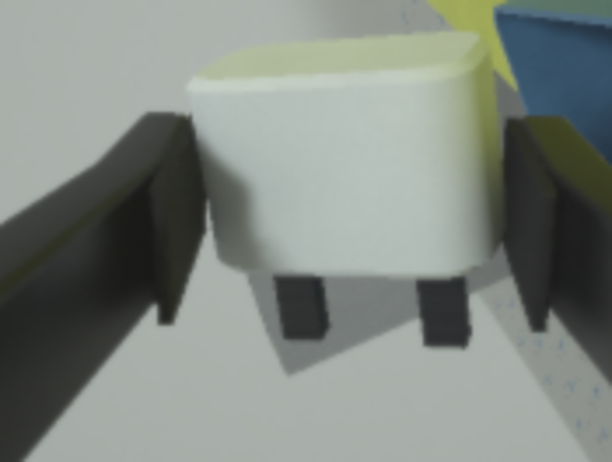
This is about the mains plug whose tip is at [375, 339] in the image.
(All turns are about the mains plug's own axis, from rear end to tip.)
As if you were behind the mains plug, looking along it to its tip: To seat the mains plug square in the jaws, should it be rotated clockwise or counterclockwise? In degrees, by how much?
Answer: 17.0° counterclockwise
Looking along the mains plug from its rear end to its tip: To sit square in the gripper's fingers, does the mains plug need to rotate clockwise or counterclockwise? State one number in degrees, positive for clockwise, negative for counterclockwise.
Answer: -17.0
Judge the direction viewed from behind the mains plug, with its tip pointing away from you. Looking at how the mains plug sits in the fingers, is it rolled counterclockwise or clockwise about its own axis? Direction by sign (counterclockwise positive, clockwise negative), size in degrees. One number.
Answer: -17.0
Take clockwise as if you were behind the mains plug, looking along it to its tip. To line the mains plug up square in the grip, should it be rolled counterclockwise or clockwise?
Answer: counterclockwise
